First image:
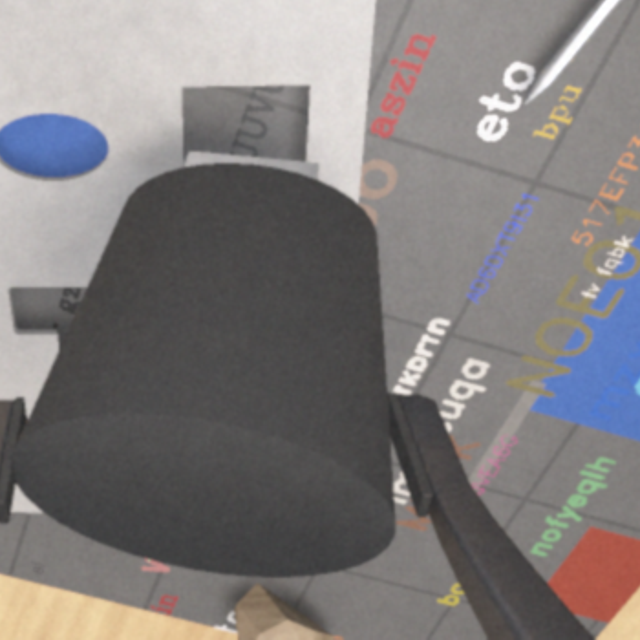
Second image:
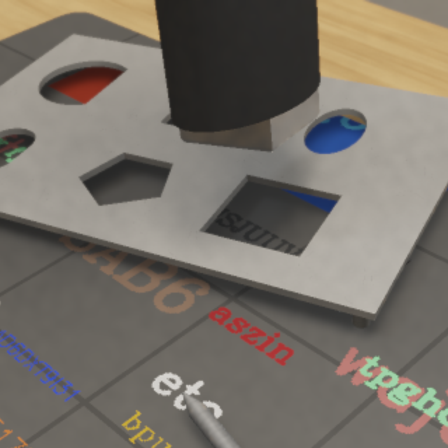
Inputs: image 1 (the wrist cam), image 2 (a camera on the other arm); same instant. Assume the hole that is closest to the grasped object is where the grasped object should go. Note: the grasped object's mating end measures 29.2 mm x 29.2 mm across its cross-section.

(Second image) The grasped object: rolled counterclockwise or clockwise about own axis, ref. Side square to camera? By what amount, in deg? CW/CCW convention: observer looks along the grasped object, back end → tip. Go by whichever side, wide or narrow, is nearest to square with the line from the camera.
Clockwise, 30.9°
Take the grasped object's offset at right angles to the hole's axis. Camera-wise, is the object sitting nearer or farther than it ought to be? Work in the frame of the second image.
farther
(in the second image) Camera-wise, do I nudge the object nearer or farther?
nearer
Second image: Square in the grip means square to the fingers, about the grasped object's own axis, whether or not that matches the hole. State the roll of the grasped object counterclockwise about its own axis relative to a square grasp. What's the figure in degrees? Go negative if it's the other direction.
0.0
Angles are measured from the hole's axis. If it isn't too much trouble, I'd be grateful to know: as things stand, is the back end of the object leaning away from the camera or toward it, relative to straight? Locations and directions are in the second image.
Away
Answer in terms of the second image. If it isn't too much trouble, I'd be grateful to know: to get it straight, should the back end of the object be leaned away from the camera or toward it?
Toward
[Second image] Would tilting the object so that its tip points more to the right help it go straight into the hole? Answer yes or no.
no
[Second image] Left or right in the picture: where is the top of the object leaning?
Left
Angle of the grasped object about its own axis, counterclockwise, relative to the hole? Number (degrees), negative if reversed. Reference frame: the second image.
-2.4
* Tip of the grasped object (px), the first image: [250, 208]
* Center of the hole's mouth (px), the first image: [244, 145]
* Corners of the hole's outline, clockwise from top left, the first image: [181, 86], [310, 84], [304, 201], [184, 202]
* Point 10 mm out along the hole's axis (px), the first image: [246, 159]
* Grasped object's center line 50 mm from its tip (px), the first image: [222, 353]
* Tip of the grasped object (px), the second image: [251, 129]
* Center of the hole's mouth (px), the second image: [271, 213]
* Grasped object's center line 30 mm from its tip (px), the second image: [241, 20]
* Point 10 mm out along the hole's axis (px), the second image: [270, 185]
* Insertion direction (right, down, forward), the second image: [0.06, 0.72, 0.69]
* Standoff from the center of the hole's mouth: 28 mm
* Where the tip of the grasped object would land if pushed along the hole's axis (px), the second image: [256, 209]
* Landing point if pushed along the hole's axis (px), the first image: [245, 163]
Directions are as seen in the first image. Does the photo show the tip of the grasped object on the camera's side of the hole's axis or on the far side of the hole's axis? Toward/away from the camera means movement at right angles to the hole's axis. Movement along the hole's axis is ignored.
Far side
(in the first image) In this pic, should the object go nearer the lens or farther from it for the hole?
Nearer
